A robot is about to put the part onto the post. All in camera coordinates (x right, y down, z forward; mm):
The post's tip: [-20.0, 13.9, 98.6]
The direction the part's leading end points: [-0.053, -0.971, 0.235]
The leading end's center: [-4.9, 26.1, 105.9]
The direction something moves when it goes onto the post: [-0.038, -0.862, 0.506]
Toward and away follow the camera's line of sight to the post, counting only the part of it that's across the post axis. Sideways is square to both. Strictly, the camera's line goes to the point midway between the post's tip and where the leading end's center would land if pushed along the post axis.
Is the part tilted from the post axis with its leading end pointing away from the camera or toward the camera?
toward

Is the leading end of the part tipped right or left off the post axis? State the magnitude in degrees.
left, 3 degrees

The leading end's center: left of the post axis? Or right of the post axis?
right

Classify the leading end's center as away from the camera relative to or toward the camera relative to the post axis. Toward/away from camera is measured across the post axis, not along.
away
